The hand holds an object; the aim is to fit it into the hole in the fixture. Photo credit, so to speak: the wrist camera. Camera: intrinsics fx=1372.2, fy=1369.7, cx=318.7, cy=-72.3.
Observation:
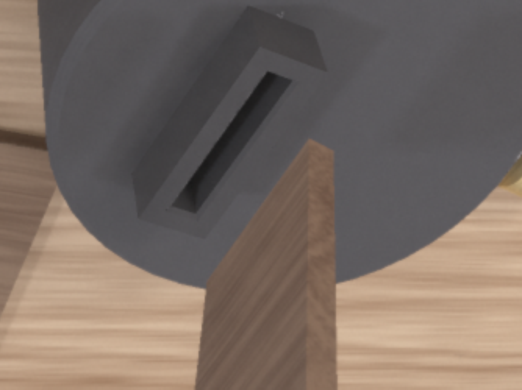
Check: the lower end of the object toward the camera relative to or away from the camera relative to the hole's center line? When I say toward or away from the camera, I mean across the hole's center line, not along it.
toward
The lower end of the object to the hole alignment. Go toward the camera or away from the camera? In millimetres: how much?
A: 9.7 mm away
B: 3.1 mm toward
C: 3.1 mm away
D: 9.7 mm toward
C
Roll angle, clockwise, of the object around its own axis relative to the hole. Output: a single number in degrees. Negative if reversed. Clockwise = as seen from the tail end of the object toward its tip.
-1
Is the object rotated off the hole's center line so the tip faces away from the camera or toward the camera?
away
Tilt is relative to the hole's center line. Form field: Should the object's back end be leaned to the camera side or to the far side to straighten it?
The back end should be leaned 10° to the far side.
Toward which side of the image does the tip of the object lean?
Right
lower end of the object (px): [268, 216]
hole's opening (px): [231, 147]
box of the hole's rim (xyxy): [171, 73, 293, 216]
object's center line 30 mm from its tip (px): [260, 369]
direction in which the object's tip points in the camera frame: [0.00, -0.42, 0.91]
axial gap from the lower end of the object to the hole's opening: 19.0 mm
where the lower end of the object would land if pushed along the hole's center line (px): [246, 127]
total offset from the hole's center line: 4.3 mm
